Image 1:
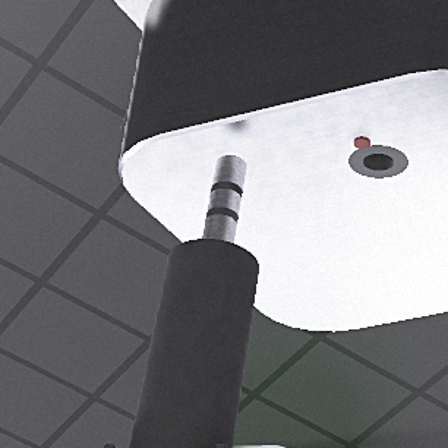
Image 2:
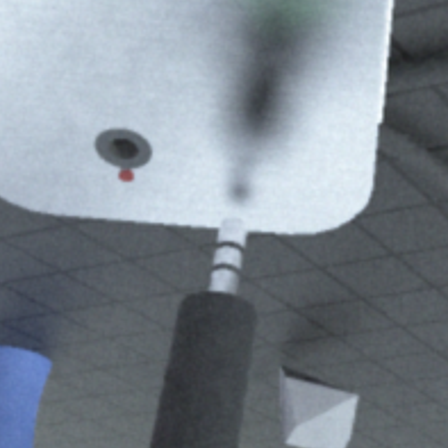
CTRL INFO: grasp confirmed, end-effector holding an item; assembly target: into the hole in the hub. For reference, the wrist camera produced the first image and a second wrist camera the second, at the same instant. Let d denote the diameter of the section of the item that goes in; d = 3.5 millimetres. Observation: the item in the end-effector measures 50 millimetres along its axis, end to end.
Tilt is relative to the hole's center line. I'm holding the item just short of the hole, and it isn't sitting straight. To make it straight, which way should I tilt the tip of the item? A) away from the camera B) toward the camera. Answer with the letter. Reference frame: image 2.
A

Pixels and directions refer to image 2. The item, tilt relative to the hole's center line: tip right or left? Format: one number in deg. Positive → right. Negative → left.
-1

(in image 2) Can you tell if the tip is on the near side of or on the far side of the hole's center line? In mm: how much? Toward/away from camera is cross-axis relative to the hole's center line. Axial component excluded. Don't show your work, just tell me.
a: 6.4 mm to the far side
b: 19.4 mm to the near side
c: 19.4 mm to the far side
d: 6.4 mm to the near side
a

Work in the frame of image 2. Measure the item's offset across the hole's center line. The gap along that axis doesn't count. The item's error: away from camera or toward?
Away from the camera.
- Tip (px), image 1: x=232, y=161
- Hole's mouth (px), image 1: x=378, y=161
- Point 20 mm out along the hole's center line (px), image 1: x=372, y=314
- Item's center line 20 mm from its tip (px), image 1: x=205, y=312
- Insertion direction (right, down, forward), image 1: [-0.03, -0.80, 0.60]
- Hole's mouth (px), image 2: x=123, y=148
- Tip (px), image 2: x=234, y=222
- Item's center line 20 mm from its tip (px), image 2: x=210, y=355
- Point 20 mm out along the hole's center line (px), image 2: x=85, y=271
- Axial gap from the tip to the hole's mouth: 2.3 mm
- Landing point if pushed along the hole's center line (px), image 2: x=237, y=209
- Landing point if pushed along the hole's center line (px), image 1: x=234, y=144

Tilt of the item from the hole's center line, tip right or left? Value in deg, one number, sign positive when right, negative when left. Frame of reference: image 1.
2

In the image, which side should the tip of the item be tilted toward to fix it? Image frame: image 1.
Left
